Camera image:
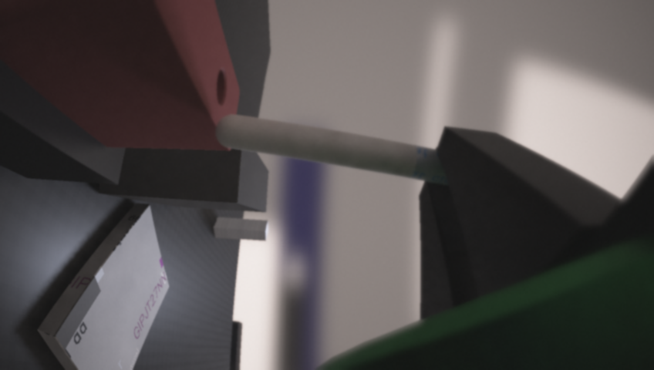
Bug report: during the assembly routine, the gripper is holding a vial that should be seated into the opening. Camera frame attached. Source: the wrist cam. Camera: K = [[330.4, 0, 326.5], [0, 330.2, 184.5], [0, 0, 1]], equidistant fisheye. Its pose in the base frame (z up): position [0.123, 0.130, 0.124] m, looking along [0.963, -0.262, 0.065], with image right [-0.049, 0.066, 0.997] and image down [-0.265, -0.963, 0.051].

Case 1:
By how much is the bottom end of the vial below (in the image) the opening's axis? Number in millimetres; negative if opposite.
11.2

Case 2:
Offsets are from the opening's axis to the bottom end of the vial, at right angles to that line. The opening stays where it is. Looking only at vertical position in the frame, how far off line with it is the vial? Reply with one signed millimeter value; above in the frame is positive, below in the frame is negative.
-11.2 mm
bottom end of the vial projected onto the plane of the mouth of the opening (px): (212, 128)
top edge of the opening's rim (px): (223, 69)

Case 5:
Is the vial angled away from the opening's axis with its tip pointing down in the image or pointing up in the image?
up

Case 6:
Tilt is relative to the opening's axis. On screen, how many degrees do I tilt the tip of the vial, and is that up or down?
6°, down
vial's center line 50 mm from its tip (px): (412, 161)
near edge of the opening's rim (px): (217, 85)

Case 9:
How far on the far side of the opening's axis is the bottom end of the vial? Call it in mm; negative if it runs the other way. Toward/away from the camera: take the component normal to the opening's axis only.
-8.1

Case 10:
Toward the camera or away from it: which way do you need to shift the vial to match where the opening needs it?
Away
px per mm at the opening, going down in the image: 3.6

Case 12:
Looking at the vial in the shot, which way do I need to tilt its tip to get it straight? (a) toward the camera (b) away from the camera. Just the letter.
a

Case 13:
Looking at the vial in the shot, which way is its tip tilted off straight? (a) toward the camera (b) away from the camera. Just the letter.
b
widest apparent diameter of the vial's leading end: 15 px
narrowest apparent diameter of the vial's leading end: 5 px

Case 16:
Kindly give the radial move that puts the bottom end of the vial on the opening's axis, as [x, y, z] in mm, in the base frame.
[8.5, 10.9, 0.0]
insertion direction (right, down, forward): [-1.00, -0.05, -0.06]
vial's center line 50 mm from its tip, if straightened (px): (412, 140)
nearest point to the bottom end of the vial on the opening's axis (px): (226, 86)
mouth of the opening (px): (221, 86)
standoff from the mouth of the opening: 1.3 mm

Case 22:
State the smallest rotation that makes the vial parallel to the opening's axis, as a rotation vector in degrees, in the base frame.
[-6, 3, 0]

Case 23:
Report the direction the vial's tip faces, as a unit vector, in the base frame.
[0.06, 0.10, -0.99]
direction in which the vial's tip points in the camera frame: [-0.99, -0.16, -0.04]
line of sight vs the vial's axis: 72 degrees
